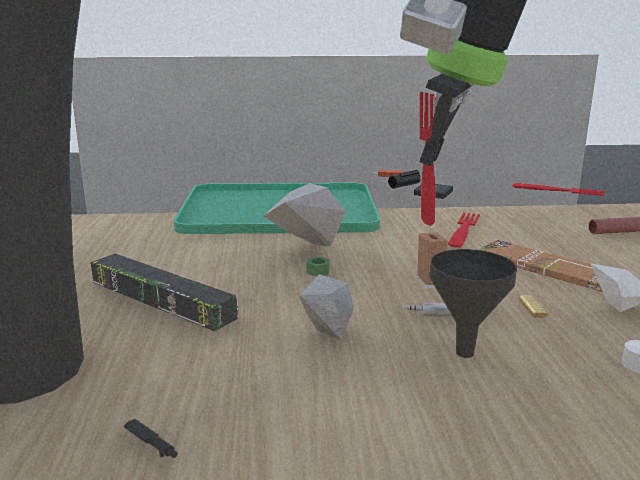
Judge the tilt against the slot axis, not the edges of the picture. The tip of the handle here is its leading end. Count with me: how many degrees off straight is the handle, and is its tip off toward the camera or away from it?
10.4 degrees, away from the camera.
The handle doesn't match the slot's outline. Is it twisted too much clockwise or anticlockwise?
anticlockwise
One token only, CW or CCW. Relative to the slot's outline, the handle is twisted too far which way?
CCW
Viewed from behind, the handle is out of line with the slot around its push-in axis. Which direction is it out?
Counterclockwise
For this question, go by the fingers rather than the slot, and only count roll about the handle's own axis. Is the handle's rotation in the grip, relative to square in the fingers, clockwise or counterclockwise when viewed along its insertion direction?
Clockwise
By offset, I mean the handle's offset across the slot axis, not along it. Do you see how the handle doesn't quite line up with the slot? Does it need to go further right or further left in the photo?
It needs to go further right.
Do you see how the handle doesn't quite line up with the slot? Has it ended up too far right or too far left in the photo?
It's ended up too far left.
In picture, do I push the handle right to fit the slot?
Yes
